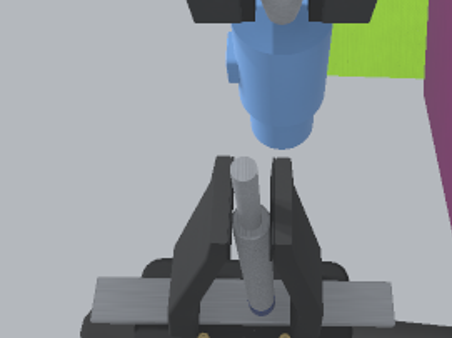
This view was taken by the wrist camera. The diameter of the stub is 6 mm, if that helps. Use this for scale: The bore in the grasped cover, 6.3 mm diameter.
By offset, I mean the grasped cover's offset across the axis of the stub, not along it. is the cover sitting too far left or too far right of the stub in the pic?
too far right

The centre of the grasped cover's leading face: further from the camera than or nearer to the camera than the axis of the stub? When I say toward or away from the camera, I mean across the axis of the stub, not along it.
further

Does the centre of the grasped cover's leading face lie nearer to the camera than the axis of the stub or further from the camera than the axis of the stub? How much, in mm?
7.8 mm further

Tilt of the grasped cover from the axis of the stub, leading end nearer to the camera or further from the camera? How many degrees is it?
0°
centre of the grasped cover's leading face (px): (281, 122)
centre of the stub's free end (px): (243, 168)
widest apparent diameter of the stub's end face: 28 px
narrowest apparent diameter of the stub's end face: 25 px
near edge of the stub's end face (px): (244, 181)
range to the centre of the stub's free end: 12.6 cm
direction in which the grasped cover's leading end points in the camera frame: [0.00, 0.54, 0.84]
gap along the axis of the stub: 5.8 mm
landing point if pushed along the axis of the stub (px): (281, 134)
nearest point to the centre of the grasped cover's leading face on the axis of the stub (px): (242, 157)
